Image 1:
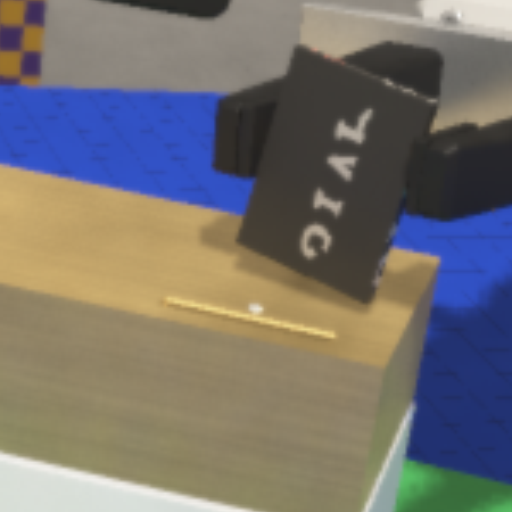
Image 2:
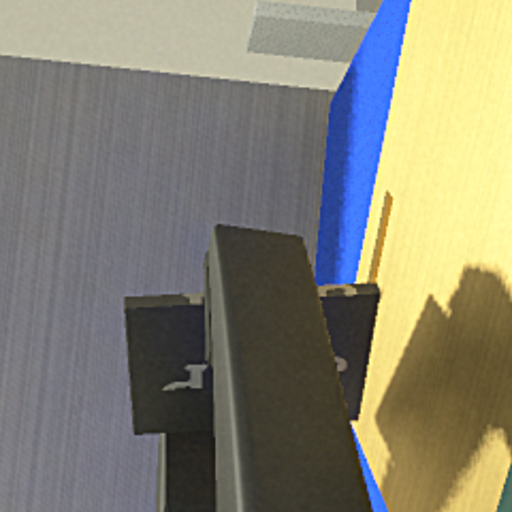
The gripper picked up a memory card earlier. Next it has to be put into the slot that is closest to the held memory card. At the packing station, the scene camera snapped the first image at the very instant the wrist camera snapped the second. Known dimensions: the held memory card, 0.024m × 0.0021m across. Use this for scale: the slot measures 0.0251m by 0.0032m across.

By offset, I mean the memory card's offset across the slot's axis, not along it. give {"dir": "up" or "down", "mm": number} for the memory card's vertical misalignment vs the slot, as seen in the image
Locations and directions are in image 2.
{"dir": "down", "mm": 10.6}
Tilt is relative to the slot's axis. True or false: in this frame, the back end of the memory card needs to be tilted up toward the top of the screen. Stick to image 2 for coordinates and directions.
True
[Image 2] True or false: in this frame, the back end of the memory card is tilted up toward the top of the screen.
False
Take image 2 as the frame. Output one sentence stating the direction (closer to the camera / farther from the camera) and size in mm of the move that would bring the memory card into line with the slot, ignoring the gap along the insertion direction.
Move it 13.6 mm farther from the camera.
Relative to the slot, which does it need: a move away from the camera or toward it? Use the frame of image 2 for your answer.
away
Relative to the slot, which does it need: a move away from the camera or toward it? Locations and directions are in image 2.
away
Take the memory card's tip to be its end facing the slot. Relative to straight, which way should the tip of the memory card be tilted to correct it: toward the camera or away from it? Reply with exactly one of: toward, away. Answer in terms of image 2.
away
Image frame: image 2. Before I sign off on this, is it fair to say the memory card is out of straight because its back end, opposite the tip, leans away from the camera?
Yes
